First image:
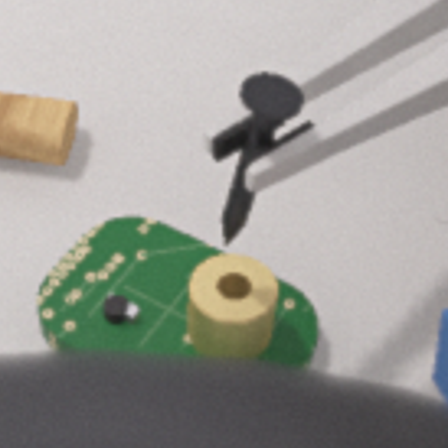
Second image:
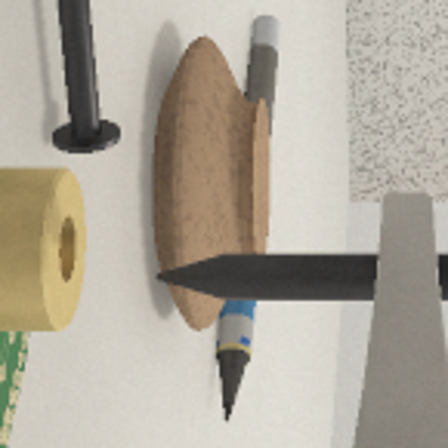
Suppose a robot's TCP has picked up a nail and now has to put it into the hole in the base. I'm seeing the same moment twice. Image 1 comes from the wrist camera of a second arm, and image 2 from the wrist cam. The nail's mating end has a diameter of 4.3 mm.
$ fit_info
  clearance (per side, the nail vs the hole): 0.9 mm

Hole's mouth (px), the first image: [234, 286]
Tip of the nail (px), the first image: [226, 245]
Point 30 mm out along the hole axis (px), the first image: [247, 165]
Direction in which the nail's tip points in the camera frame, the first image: [-0.11, 0.75, 0.66]
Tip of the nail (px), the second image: [157, 276]
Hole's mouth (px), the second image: [67, 248]
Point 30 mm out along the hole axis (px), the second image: [391, 248]
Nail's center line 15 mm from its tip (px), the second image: [314, 276]
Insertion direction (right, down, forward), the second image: [-1.00, 0.00, 0.00]
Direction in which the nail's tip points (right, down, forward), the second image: [-0.99, 0.02, 0.14]
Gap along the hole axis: 8.1 mm
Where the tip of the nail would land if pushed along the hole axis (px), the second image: [71, 276]
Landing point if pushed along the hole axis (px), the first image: [223, 275]
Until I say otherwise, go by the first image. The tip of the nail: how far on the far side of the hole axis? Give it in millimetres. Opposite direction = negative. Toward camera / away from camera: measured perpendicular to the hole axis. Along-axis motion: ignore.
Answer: +2.2
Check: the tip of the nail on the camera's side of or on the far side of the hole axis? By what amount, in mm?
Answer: 2.2 mm to the far side
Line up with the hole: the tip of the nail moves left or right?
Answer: Right
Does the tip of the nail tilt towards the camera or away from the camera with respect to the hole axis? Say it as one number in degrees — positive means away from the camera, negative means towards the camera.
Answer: -1.6
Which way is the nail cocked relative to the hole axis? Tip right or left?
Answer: Left
